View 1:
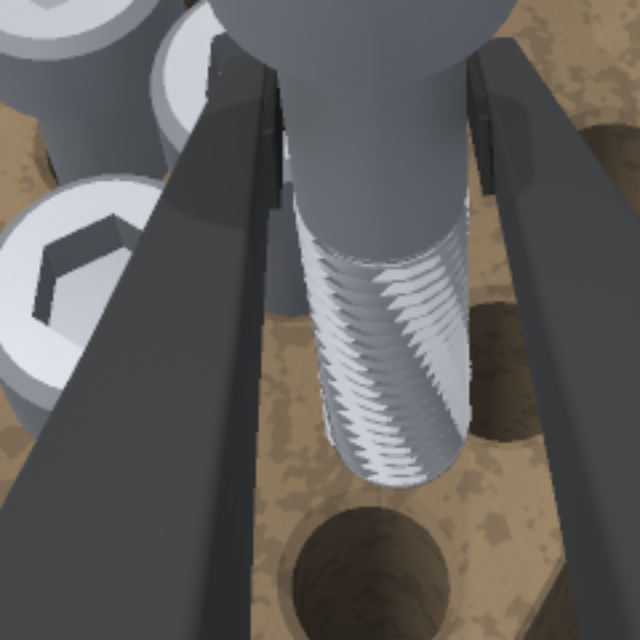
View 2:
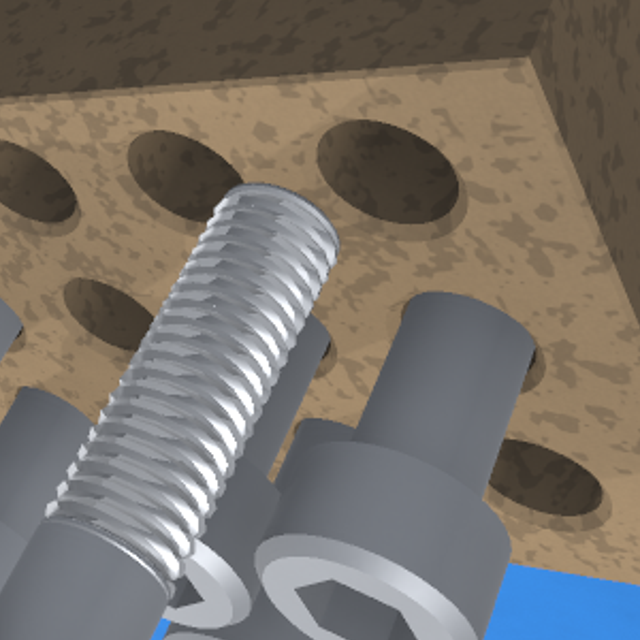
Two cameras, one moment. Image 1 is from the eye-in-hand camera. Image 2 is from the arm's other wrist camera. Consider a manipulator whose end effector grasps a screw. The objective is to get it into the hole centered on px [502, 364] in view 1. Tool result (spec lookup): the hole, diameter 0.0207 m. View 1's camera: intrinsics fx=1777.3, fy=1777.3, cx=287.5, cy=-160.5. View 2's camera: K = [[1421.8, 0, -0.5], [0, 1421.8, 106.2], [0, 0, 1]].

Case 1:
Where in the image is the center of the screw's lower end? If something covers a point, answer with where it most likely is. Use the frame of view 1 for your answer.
(397, 422)
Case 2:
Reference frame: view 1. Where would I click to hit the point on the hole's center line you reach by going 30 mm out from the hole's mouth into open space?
(506, 265)
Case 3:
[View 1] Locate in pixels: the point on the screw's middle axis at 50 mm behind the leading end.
(384, 235)
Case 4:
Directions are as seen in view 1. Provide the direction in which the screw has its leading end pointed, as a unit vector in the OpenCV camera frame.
[0.08, 0.68, 0.73]
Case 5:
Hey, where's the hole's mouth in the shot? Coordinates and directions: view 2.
(181, 185)
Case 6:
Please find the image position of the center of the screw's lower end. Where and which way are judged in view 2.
(281, 223)
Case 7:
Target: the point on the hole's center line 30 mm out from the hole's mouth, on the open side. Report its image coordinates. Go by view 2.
(97, 329)
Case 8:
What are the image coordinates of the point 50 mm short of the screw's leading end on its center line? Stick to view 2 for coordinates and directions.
(138, 495)
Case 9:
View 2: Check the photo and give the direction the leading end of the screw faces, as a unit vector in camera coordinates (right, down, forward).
[0.49, -0.69, 0.54]
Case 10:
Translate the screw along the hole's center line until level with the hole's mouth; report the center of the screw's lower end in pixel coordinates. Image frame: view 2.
(282, 221)
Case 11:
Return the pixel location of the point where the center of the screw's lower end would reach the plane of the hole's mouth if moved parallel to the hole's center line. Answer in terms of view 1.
(397, 423)
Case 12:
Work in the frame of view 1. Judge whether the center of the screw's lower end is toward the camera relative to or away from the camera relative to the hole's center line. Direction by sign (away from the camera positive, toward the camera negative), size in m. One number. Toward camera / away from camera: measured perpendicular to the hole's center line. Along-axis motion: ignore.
-0.0087
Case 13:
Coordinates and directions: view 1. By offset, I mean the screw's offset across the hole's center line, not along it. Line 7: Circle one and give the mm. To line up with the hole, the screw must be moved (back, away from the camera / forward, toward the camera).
Back, away from the camera, 8.7 mm
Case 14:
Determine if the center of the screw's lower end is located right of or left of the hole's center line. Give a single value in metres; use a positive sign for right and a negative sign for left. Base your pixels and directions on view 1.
-0.0145
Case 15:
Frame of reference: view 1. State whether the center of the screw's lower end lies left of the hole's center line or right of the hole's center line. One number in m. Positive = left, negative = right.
0.0145
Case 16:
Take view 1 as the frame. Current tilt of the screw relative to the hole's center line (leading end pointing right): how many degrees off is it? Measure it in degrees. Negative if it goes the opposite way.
0
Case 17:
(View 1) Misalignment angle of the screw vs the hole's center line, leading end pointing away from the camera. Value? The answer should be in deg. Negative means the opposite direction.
-2
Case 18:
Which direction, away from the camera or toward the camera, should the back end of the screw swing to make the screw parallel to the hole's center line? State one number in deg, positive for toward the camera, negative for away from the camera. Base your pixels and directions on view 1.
2
